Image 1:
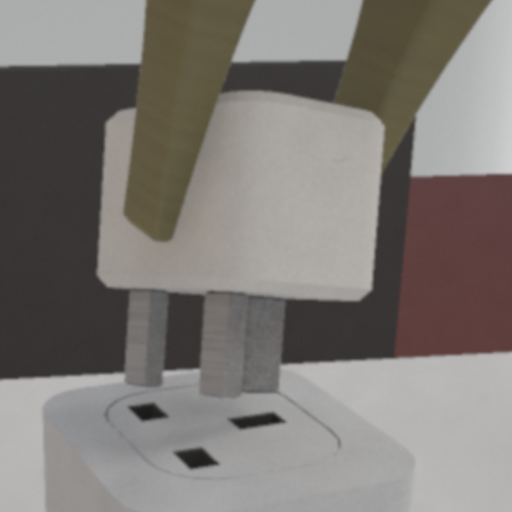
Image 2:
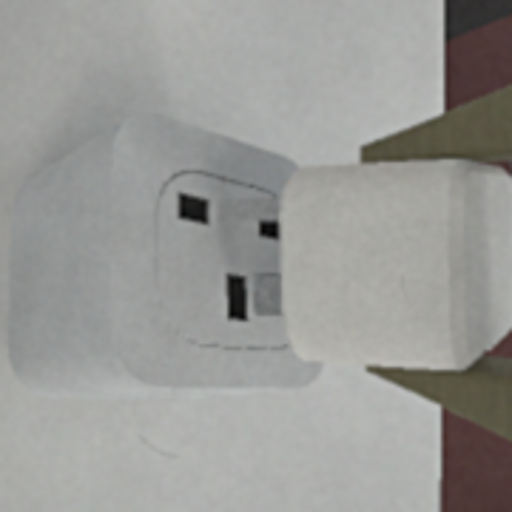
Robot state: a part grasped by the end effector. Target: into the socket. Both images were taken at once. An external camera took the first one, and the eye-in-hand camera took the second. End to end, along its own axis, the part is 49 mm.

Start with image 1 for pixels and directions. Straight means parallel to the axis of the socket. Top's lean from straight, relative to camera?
18° away from the camera.
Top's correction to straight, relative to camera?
18° toward the camera.
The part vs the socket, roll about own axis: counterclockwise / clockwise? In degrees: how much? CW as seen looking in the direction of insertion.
13° counterclockwise
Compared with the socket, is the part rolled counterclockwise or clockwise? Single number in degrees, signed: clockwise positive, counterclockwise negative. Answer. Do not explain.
-13
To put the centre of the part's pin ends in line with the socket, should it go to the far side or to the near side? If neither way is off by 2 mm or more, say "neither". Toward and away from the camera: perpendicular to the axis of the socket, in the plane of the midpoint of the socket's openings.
neither
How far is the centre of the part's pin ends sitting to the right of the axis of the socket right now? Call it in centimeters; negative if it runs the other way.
+0.03
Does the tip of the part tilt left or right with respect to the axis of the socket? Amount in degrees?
2° left
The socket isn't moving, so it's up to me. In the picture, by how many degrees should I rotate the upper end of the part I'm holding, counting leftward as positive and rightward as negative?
2°
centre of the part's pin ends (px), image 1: (222, 391)
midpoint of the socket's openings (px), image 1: (219, 426)
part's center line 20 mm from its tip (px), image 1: (230, 279)
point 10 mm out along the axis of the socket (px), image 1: (221, 374)
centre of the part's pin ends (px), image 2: (257, 256)
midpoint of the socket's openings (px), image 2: (235, 262)
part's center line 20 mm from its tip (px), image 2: (347, 258)
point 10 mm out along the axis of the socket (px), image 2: (268, 252)
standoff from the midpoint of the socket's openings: 0.67 cm
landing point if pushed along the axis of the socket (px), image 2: (235, 263)
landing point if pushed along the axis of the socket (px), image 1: (221, 426)
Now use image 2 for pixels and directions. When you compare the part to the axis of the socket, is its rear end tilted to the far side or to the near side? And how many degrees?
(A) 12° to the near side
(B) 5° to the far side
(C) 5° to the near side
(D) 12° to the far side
D
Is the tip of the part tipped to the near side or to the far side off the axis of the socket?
near side
